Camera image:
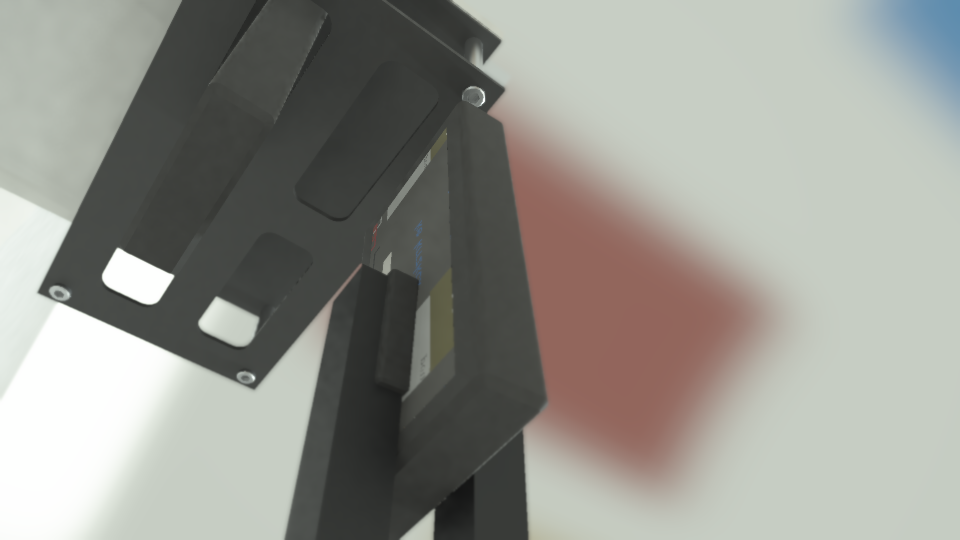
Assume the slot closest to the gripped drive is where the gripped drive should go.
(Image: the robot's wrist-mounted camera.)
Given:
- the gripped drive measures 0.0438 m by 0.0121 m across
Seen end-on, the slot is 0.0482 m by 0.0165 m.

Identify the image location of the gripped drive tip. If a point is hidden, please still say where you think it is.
(430, 180)

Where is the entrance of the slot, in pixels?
(362, 147)

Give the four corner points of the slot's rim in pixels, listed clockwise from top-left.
(387, 54), (445, 94), (342, 226), (287, 195)

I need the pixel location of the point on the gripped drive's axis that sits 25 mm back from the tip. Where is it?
(430, 245)

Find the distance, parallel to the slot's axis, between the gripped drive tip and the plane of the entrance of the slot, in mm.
15.9 mm

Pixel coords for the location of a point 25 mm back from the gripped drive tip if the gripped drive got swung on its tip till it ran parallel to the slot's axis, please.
(425, 243)

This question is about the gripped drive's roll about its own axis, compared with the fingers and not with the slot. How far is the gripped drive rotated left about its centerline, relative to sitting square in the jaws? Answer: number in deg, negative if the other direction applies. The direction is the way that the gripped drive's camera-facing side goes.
0

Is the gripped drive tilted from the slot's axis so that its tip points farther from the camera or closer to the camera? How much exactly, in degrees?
1° closer

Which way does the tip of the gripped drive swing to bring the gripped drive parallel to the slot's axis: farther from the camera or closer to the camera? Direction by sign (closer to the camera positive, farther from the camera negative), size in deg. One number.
-1

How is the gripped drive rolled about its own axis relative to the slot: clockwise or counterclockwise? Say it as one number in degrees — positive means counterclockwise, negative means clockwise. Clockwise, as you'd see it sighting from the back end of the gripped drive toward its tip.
+3

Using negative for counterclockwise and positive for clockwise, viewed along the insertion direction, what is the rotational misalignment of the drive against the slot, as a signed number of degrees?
-3°
